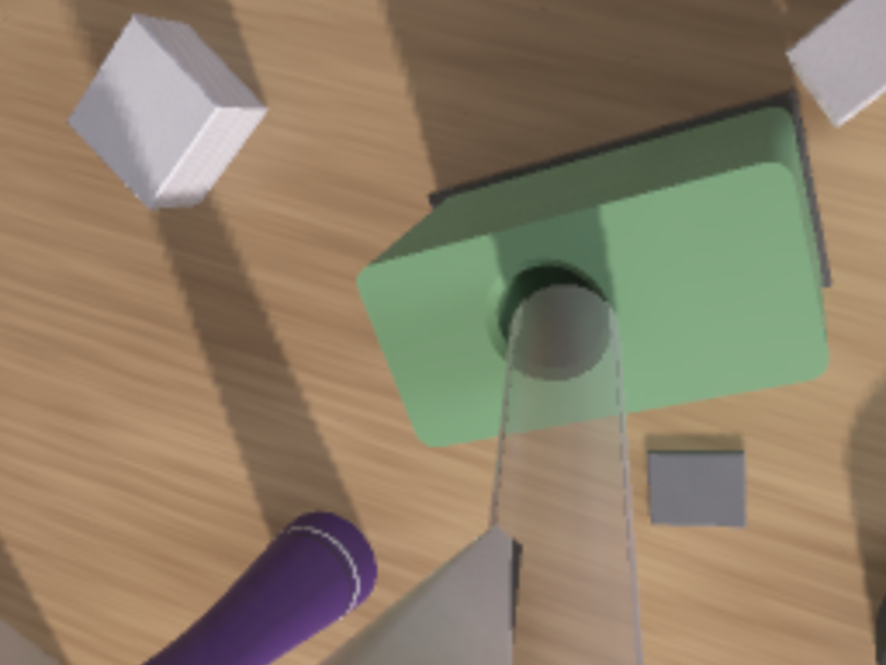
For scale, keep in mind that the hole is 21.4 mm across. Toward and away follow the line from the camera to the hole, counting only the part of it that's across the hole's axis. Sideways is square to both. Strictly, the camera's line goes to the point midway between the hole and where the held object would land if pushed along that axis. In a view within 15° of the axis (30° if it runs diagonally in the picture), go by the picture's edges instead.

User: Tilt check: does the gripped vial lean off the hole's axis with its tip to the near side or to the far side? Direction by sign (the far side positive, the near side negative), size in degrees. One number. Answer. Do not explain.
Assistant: -2
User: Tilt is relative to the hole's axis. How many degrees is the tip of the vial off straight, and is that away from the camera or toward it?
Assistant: 2°, toward the camera
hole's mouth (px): (547, 321)
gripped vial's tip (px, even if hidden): (564, 331)
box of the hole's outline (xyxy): [494, 269, 601, 371]
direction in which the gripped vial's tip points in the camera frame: [0.05, -0.58, 0.81]
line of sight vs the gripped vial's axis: 30 degrees
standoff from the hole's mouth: 3.4 mm
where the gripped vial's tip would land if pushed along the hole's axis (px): (568, 325)
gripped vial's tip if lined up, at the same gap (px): (543, 328)
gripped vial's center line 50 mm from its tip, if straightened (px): (496, 460)
